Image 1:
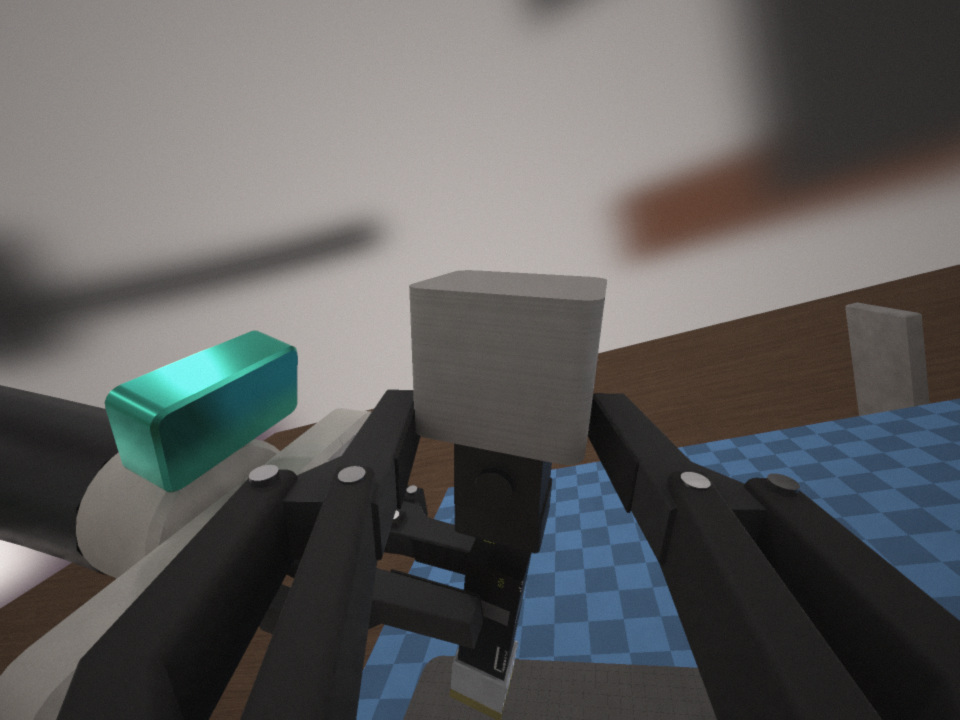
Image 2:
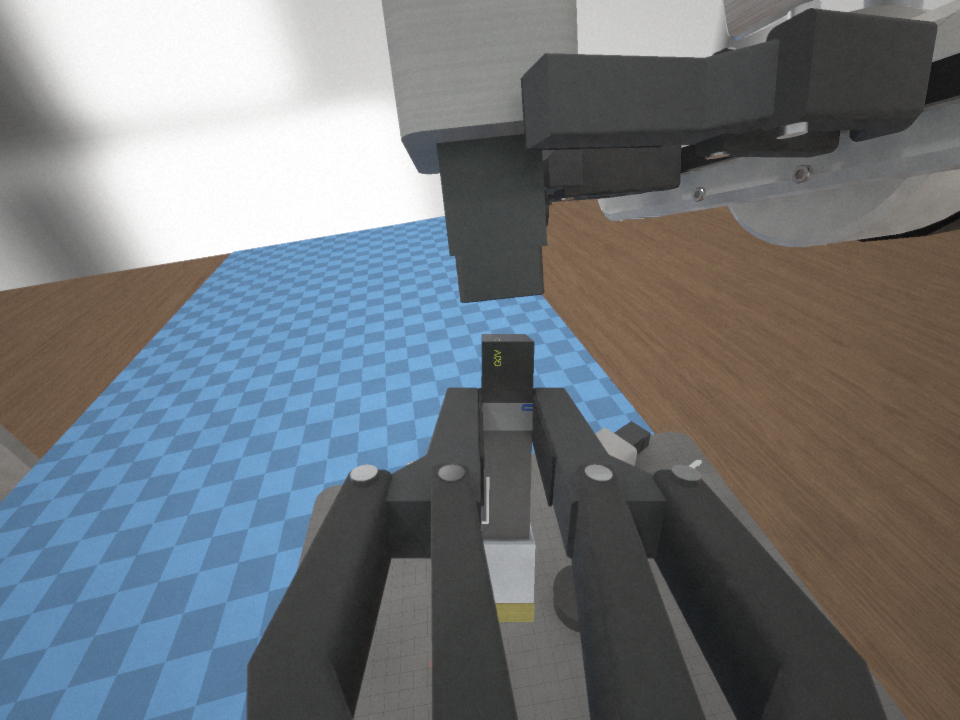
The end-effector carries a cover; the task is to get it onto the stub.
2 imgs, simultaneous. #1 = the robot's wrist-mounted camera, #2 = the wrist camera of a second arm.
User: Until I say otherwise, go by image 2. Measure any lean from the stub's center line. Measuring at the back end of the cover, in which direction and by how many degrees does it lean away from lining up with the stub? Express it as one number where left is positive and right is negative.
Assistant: +5.6°
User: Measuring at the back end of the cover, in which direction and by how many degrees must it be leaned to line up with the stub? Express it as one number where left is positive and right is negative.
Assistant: -5.6°
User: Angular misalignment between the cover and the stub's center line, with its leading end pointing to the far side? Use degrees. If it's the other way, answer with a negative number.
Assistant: +5.7
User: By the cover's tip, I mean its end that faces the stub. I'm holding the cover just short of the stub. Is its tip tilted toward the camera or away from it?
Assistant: Away from the camera.
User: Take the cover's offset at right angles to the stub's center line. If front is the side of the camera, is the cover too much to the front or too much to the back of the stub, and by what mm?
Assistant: Too much to the front, 1.0 mm.
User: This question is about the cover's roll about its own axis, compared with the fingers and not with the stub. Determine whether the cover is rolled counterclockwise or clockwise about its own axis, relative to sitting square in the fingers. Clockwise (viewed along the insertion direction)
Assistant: clockwise
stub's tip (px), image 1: [500, 552]
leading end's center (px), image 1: [503, 519]
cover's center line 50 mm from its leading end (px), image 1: [511, 367]
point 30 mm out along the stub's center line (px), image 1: [510, 480]
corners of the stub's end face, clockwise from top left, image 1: [480, 526], [533, 545], [522, 581], [466, 559]
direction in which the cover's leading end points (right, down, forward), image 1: [-0.02, 0.94, 0.33]
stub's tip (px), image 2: [505, 337]
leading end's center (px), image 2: [498, 293]
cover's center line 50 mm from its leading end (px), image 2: [479, 85]
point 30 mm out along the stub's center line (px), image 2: [507, 226]
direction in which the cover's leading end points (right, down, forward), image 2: [0.10, 0.96, 0.26]
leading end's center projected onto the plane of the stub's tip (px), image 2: [497, 337]
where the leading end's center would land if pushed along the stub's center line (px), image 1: [500, 545]
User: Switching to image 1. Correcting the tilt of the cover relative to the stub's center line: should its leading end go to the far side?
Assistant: yes
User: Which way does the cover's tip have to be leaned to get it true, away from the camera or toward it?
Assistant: Away
